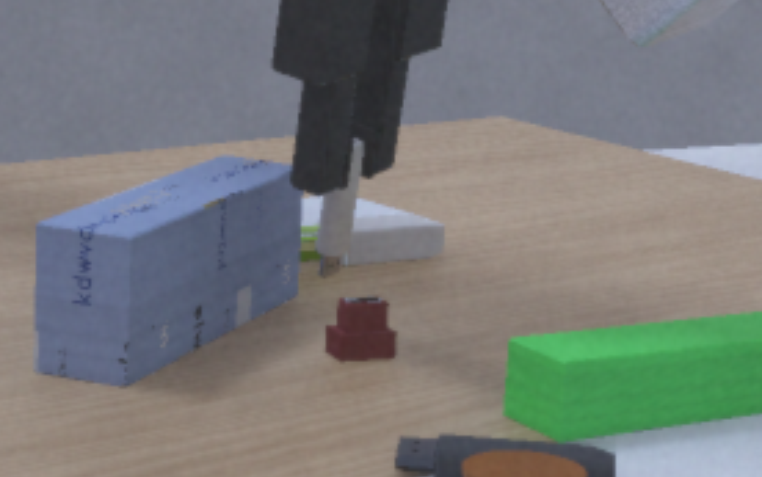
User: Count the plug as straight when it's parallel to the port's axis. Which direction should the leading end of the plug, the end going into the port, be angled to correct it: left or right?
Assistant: right
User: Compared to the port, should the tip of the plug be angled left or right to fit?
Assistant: Right.
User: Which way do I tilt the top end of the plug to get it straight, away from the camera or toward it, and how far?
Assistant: Away from the camera, 9 degrees
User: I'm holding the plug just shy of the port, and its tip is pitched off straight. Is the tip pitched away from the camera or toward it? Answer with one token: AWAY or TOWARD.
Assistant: AWAY
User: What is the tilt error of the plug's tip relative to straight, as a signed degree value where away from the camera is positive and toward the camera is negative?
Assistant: +9°
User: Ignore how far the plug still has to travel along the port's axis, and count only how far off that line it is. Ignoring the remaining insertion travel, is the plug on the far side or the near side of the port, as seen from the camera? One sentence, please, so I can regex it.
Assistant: It is on the far side.
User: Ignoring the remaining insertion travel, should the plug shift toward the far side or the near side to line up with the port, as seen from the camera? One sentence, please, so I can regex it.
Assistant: It should shift toward the near side.
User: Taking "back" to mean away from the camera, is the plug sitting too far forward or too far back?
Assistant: too far back
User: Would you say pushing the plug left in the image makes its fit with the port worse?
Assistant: Yes
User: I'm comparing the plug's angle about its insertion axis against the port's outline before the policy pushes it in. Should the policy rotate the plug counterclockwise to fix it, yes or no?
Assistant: No.
